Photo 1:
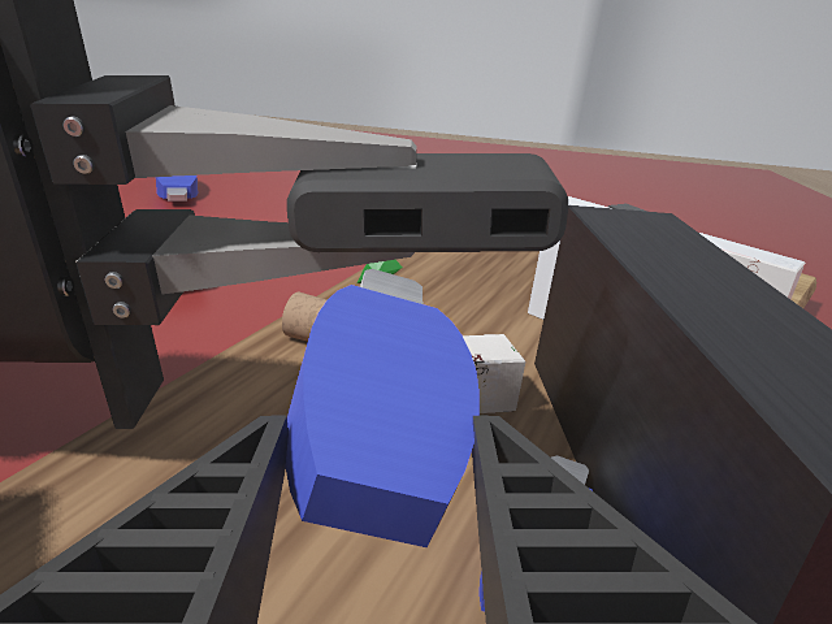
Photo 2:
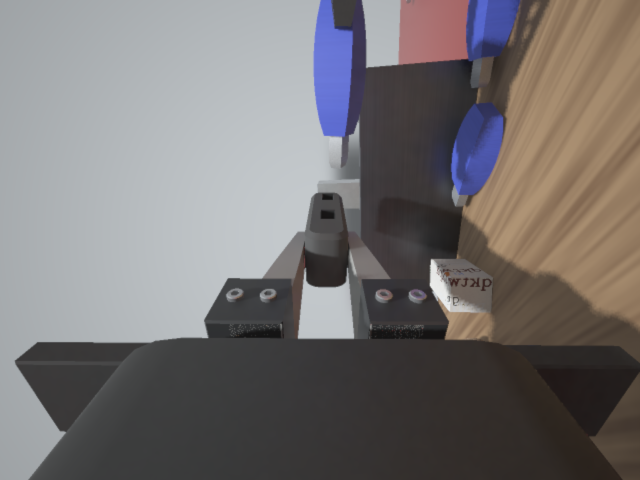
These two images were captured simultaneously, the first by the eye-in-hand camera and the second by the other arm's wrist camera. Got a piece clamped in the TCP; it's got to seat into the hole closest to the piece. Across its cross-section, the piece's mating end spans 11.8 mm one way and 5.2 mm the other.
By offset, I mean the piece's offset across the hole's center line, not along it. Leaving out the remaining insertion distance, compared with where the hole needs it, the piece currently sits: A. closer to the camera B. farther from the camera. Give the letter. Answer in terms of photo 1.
B
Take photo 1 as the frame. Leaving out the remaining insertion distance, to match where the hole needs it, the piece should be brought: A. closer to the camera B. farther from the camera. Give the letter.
A
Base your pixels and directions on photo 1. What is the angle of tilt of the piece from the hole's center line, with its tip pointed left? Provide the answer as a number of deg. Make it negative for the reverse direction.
0
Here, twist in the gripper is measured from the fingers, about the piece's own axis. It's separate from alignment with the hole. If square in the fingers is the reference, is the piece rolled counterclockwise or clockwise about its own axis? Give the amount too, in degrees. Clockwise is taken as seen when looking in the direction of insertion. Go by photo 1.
clockwise, 18°
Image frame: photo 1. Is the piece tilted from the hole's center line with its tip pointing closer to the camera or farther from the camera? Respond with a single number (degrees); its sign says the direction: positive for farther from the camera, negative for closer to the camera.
-1
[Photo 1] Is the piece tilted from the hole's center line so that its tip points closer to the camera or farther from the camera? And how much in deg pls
closer, 1°
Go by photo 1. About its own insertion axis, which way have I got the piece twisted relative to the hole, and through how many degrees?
Clockwise, through 18 degrees.
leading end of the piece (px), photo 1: [390, 282]
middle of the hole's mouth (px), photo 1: [393, 223]
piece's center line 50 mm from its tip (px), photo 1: [378, 456]
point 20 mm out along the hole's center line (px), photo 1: [391, 259]
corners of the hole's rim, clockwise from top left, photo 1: [364, 210], [421, 210], [420, 235], [365, 235]
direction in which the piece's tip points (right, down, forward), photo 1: [0.00, -0.51, 0.86]
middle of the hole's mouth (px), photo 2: [327, 214]
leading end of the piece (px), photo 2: [338, 166]
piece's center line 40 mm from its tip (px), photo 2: [342, 57]
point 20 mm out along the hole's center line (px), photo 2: [328, 170]
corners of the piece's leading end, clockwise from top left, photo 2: [331, 168], [336, 164], [345, 165], [340, 168]
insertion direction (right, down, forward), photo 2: [0.00, 0.92, 0.40]
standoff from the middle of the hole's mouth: 21.6 mm
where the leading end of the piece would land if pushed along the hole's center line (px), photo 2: [337, 214]
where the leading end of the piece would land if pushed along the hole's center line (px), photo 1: [393, 240]
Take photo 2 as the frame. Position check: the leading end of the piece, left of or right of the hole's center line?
right
